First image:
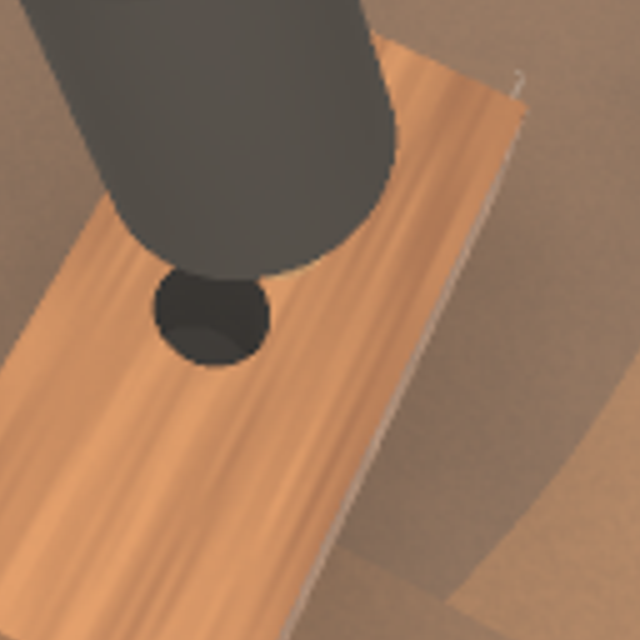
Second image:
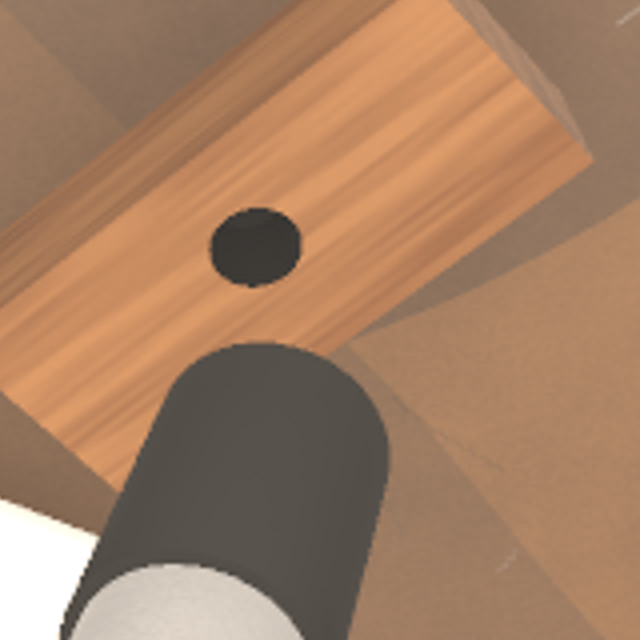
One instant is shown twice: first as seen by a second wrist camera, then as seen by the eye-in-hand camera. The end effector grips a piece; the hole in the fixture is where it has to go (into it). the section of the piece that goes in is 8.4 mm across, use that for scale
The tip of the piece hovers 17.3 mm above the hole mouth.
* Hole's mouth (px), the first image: [212, 311]
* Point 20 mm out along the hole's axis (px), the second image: [280, 373]
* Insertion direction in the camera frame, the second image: [-0.04, -0.49, 0.87]
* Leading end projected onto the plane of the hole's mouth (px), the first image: [250, 346]
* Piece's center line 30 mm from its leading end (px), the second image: [226, 574]
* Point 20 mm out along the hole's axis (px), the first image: [243, 170]
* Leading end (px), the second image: [293, 387]
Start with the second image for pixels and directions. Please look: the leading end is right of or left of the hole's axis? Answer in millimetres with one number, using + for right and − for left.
0.9
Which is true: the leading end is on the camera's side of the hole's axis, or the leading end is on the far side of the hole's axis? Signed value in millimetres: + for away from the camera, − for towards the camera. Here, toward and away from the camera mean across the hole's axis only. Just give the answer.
3.8
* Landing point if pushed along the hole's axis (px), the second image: [271, 278]
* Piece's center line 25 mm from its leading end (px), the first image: [203, 25]
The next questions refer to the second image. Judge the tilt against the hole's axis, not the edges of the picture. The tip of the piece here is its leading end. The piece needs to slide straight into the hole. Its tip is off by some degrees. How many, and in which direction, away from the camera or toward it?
11 degrees, away from the camera.
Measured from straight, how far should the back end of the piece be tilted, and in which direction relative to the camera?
11°, away from the camera
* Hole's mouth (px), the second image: [255, 247]
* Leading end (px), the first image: [280, 227]
